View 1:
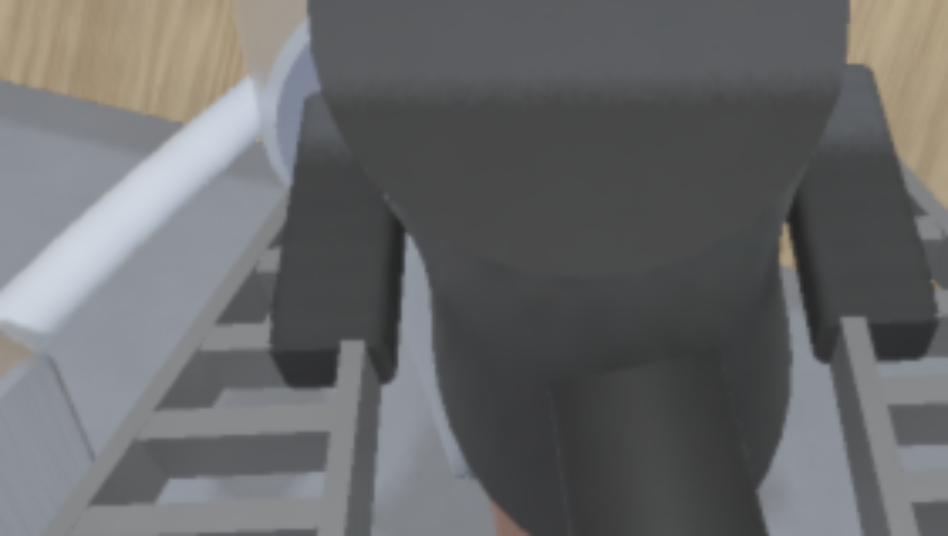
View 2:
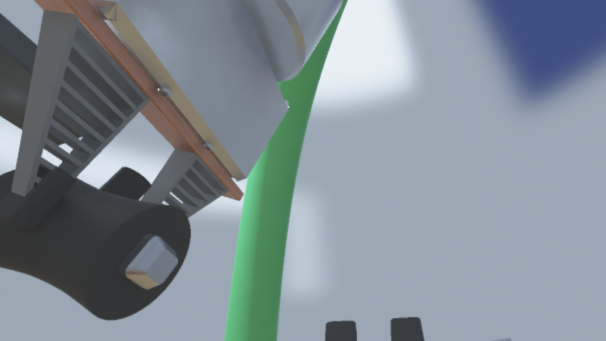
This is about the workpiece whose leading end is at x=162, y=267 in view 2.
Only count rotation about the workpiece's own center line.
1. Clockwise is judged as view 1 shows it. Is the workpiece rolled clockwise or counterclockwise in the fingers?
counterclockwise

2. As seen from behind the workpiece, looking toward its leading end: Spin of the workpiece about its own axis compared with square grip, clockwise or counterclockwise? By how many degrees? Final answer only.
counterclockwise, 8 deg

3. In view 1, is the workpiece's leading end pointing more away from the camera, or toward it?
away
